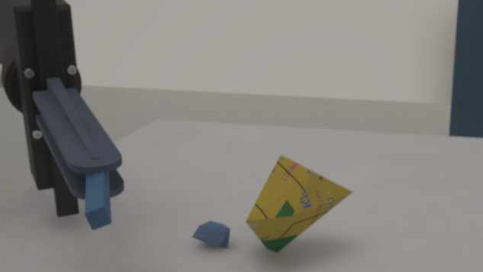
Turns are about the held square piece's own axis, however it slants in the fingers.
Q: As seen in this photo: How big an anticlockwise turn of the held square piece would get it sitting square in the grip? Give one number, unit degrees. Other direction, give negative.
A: -17.0

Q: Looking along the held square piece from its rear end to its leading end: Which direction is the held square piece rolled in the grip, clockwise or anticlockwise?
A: clockwise
